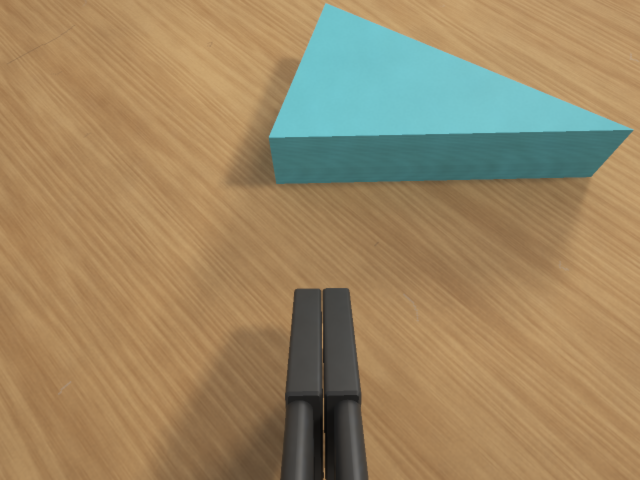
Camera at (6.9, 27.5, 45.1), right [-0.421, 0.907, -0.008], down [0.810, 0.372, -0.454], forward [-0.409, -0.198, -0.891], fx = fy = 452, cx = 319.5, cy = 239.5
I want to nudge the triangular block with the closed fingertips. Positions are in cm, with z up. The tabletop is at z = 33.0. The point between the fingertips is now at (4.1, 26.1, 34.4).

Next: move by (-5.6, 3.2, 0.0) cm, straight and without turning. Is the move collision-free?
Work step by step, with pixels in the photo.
Path of the gripper's tip: (322, 327) to (511, 194)
Height above the table: 1.4 cm to 1.4 cm
Nothing is in the way.
Answer: Yes
